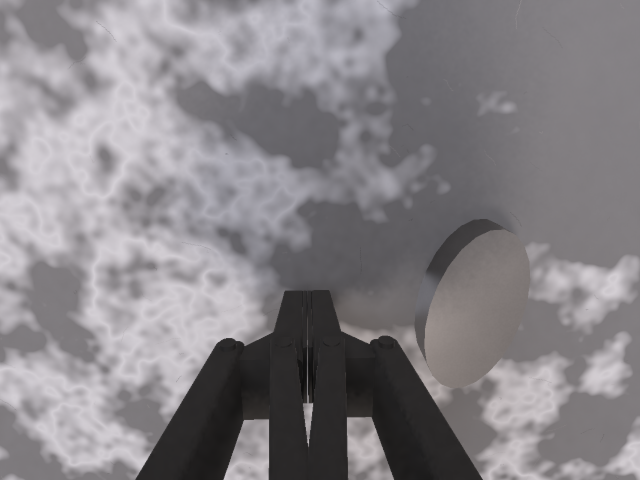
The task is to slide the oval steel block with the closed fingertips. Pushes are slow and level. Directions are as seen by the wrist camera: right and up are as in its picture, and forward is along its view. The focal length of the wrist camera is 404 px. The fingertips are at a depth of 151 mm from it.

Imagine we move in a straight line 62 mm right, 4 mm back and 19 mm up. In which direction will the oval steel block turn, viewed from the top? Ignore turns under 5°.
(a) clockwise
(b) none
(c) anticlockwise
a

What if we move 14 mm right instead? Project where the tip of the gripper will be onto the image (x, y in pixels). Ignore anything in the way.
(345, 314)

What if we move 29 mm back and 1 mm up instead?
(304, 330)

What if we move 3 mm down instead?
(307, 323)

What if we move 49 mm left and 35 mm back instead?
(132, 337)

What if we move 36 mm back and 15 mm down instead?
(303, 390)

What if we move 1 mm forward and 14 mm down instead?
(307, 351)
